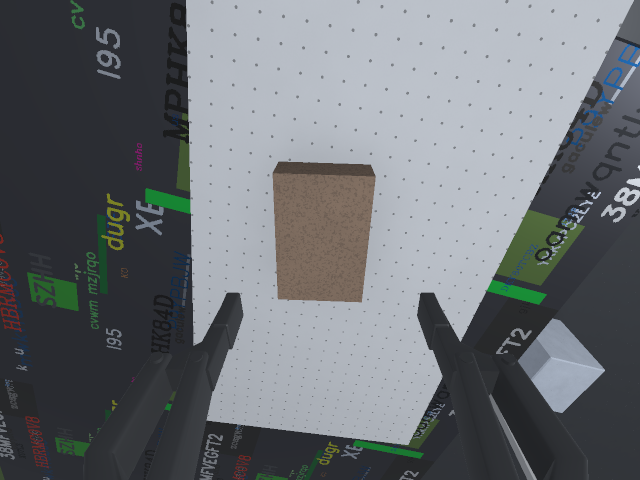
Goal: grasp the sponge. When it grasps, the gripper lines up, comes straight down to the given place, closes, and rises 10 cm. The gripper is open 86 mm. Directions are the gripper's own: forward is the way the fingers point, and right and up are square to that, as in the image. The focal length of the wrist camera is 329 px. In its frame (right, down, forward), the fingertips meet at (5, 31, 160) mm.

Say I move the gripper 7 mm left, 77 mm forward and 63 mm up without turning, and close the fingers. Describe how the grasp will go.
The fingers miss it, and close on air.
